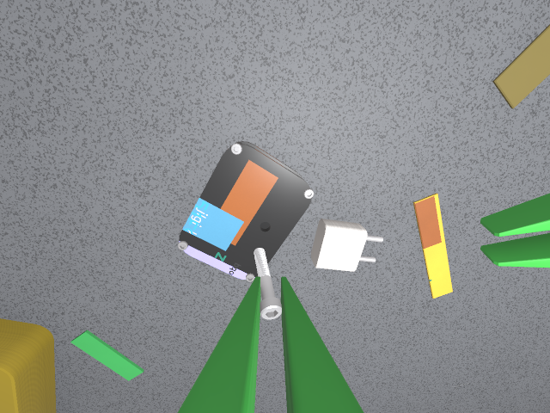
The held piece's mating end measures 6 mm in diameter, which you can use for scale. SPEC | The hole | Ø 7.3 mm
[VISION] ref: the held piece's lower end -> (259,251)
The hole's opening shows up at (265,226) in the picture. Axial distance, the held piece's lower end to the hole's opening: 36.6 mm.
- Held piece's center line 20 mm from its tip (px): (265,281)
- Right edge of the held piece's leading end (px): (264,250)
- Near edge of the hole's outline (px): (264,221)
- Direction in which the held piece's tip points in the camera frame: [-0.18, -0.57, 0.80]
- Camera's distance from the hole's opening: 16.0 cm
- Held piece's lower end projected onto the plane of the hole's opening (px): (258,223)
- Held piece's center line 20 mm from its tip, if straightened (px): (259,274)
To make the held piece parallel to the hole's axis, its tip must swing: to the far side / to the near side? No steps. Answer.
Far side
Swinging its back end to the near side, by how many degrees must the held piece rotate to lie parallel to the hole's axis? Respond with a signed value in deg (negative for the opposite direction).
14
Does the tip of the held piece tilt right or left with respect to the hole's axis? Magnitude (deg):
Left, 7°
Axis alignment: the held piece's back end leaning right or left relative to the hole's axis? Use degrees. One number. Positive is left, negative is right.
-7
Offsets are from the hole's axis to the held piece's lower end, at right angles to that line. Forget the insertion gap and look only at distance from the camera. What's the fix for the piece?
Move it away from the camera.
